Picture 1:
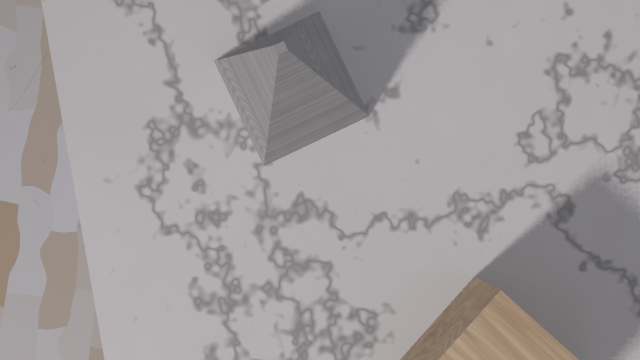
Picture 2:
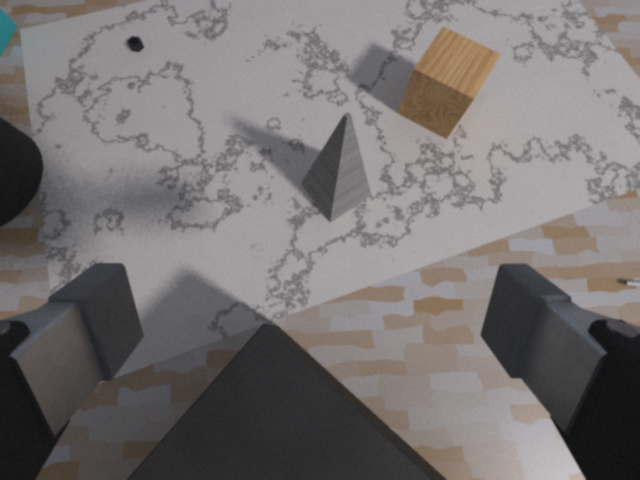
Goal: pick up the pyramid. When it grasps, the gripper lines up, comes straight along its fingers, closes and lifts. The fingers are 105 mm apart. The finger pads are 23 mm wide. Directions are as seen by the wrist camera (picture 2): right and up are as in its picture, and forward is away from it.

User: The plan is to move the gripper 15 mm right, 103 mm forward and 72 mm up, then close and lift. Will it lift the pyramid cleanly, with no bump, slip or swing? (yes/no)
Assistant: no
